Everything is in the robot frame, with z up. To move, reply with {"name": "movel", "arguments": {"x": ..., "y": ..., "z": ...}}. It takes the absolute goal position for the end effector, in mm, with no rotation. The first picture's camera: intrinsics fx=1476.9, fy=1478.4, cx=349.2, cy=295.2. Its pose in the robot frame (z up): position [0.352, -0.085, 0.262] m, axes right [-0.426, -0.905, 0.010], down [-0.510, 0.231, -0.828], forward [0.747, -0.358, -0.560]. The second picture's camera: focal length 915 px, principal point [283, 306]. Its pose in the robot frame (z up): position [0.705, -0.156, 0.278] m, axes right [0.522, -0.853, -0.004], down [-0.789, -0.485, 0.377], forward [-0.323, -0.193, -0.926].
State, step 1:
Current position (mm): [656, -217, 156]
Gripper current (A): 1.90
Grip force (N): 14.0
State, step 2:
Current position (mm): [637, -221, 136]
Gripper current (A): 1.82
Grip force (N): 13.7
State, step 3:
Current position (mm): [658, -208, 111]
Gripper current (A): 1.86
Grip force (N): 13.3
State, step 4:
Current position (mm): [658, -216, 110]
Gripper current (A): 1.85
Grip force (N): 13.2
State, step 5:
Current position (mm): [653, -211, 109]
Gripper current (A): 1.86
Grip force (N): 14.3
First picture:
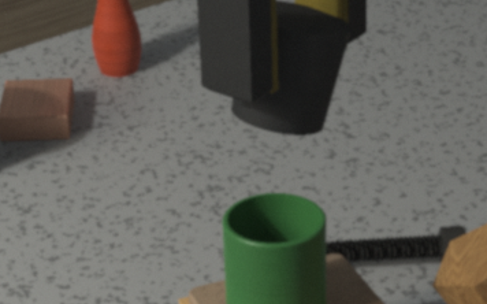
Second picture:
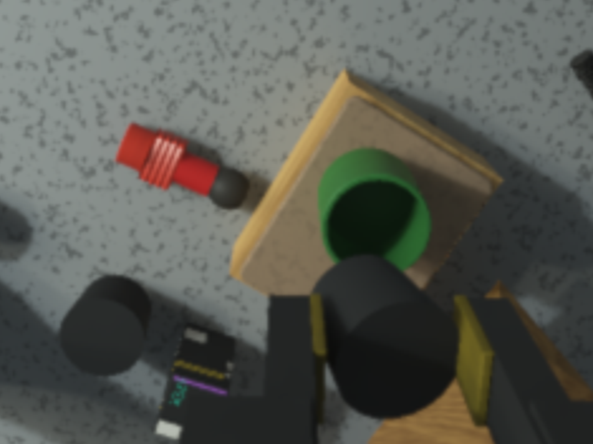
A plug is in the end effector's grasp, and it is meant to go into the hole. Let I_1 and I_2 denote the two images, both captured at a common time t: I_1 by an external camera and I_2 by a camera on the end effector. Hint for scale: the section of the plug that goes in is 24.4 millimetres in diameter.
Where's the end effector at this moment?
[653, -211, 109]
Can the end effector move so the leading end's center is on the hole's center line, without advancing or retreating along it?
{"name": "movel", "arguments": {"x": 662, "y": -213, "z": 109}}
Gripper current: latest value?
1.86 A
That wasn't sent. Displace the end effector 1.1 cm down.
{"name": "movel", "arguments": {"x": 653, "y": -211, "z": 98}}
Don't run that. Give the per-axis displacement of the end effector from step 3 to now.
[-5, -3, -2]
